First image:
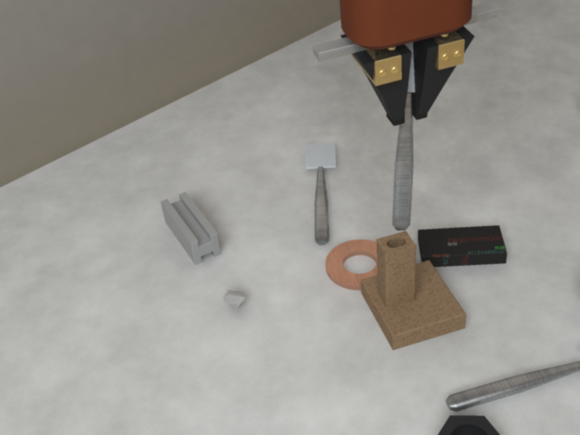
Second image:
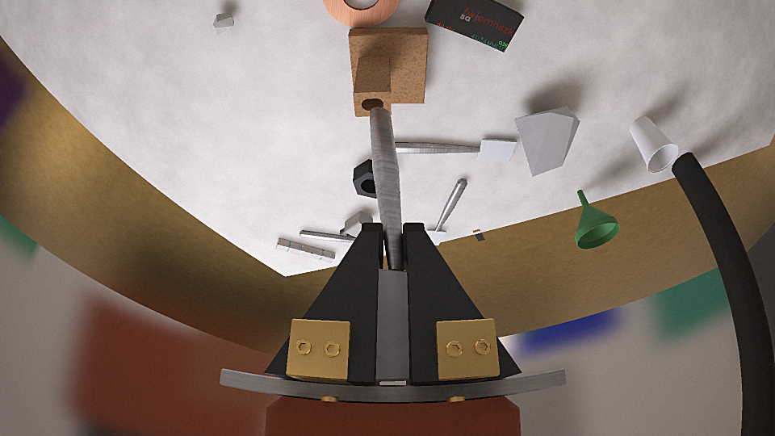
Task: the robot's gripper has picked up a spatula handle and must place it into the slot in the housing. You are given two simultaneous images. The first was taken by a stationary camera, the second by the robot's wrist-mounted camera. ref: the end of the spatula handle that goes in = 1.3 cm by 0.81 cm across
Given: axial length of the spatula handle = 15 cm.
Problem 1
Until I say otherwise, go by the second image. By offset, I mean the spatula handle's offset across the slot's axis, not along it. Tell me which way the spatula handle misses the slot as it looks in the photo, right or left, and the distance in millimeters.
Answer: Right, 4.5 millimeters
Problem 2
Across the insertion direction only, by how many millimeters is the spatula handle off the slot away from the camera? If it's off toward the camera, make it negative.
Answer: -2.6 mm
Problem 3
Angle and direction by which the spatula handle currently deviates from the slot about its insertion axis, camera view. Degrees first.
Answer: 19° clockwise
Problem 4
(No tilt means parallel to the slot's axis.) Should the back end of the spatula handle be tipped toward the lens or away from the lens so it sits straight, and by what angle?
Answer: Away from the lens, 3°
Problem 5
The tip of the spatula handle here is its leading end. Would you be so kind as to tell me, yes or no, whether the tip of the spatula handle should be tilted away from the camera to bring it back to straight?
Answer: No
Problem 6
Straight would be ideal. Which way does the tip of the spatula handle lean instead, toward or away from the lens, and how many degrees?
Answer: Away from the lens, 3°
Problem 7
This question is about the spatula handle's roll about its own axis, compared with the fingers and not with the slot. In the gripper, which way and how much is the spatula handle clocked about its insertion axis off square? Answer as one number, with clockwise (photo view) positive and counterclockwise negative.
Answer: 19°
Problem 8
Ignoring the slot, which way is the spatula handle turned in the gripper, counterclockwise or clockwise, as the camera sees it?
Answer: It's turned clockwise in the gripper.
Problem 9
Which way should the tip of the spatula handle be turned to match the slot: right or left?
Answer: Right
